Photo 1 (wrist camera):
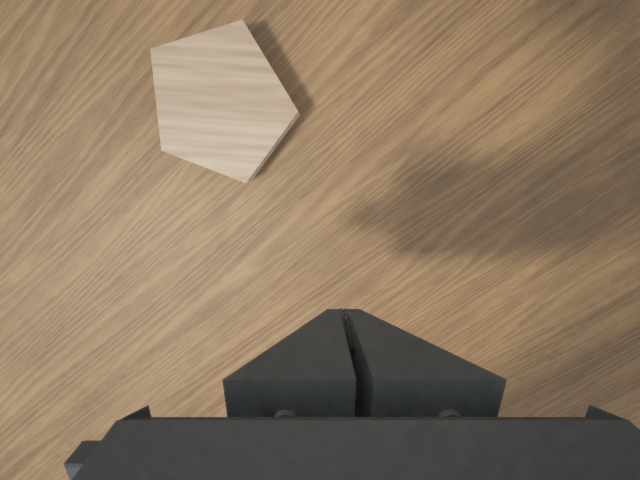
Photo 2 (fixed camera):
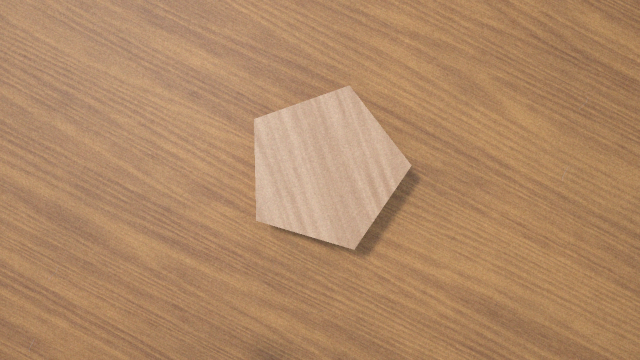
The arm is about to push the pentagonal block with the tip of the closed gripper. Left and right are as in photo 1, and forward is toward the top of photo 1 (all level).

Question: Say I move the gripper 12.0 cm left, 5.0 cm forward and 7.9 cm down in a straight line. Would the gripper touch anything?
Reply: Yes
